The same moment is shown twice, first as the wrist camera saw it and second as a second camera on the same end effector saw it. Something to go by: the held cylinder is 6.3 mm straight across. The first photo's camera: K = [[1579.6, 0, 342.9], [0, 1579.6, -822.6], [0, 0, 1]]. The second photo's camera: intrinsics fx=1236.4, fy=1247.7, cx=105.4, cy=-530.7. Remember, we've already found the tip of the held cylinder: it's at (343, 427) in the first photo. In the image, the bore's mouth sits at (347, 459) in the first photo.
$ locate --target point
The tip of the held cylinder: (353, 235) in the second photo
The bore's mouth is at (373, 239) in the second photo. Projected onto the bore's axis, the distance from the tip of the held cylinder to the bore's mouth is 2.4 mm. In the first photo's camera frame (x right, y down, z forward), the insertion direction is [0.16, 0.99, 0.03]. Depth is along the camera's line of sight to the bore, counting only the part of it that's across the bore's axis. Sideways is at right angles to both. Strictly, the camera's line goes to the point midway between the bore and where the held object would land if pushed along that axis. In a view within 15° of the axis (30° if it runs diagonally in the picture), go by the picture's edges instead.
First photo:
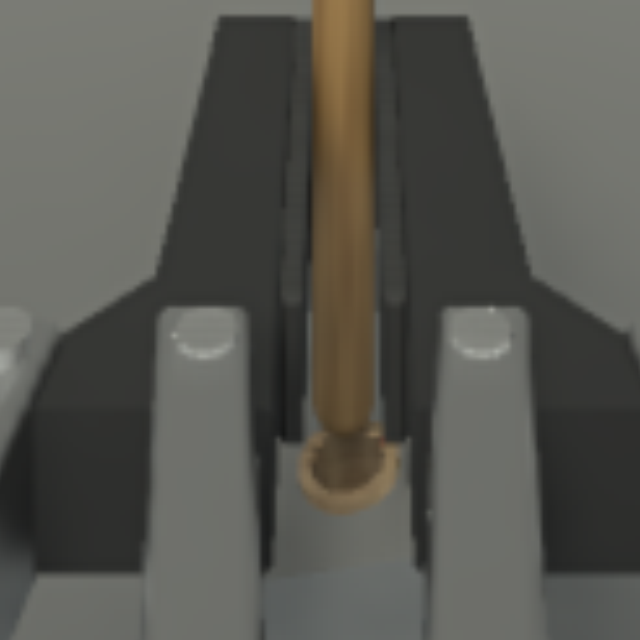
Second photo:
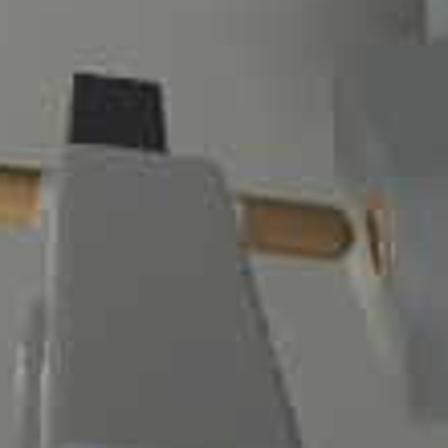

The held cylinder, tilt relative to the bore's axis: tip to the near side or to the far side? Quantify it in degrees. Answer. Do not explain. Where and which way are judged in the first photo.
0°
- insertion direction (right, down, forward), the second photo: [1.00, -0.04, 0.03]
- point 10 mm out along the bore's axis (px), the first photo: (331, 361)

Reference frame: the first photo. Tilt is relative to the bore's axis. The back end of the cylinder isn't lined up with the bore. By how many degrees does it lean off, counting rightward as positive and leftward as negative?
+9°

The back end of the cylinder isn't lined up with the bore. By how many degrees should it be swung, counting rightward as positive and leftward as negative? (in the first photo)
-9°
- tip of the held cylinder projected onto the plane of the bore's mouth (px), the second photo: (372, 234)
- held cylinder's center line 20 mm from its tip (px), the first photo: (343, 228)

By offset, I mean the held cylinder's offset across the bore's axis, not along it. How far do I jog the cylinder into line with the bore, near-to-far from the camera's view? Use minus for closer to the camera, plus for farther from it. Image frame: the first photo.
-1.0 mm
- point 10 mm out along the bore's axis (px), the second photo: (295, 243)
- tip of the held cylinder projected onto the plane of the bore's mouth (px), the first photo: (347, 450)
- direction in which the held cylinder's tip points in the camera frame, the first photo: [0.00, 1.00, 0.00]
